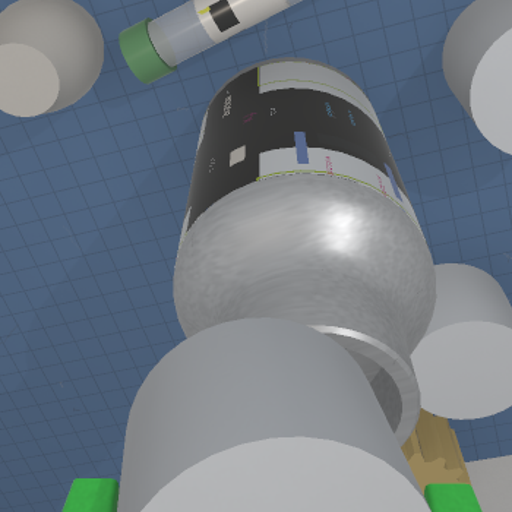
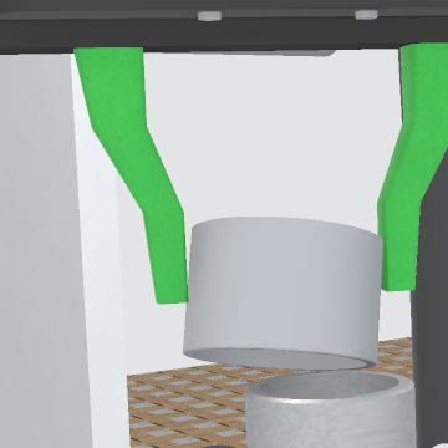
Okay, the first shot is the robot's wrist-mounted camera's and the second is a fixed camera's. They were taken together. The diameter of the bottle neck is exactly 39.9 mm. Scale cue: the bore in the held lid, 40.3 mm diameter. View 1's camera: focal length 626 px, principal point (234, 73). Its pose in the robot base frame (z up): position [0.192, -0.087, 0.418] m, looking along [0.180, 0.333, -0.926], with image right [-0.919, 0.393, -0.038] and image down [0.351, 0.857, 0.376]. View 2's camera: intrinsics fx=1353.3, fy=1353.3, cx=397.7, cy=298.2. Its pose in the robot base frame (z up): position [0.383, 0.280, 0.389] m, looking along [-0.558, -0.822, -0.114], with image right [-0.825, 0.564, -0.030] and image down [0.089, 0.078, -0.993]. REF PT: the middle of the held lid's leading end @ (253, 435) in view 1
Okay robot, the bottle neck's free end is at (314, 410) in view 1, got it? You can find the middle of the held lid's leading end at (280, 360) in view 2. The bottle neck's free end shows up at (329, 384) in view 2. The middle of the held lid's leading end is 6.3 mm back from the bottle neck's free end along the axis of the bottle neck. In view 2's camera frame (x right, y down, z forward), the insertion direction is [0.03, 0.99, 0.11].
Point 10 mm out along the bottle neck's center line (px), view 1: (318, 461)
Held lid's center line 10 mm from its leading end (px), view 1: (261, 478)
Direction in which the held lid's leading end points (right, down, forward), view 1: [-0.09, -0.14, 0.99]
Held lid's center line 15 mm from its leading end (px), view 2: (284, 296)
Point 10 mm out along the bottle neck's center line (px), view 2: (328, 341)
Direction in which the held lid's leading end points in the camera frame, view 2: [-0.05, 0.99, -0.15]
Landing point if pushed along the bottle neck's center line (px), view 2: (281, 386)
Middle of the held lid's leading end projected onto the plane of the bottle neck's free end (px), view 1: (254, 404)
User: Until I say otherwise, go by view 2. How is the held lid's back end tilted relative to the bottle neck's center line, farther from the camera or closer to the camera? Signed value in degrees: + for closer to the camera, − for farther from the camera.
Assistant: -15
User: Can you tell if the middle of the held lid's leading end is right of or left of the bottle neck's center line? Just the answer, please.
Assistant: Left
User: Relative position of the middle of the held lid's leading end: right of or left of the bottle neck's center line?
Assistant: Left
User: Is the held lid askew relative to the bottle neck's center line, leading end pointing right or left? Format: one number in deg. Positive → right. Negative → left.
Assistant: -6
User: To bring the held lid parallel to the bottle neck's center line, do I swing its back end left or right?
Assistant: Left
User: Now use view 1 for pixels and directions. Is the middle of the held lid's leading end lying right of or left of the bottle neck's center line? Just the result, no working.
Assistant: Left
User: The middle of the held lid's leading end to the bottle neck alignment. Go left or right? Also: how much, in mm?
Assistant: 11.2 mm right
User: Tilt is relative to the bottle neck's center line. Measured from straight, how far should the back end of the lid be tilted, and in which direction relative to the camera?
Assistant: 14°, away from the camera
